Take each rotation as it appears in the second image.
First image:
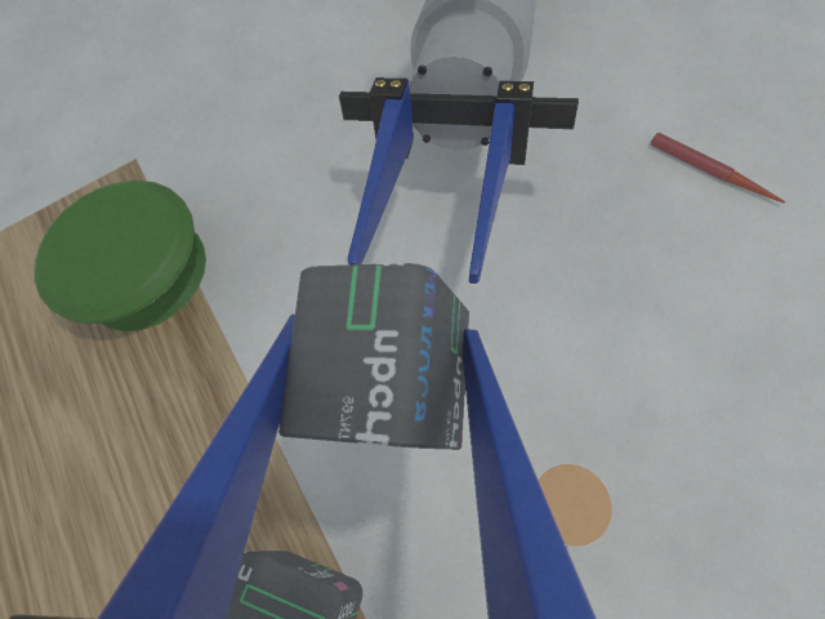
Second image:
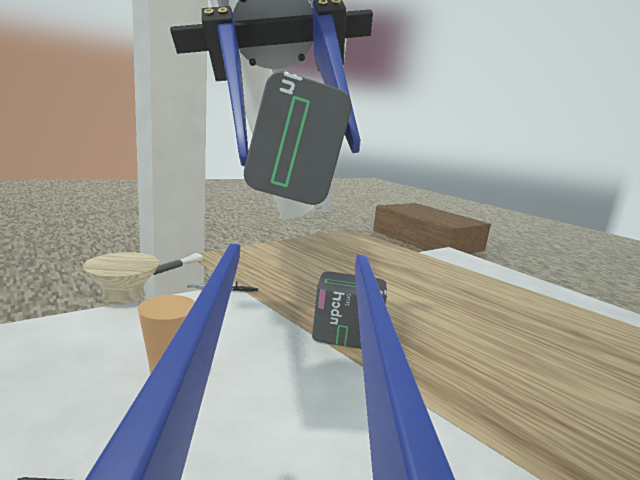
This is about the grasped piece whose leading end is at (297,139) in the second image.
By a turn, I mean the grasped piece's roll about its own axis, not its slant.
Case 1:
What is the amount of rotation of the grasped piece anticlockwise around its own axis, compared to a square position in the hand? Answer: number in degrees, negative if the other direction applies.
-23
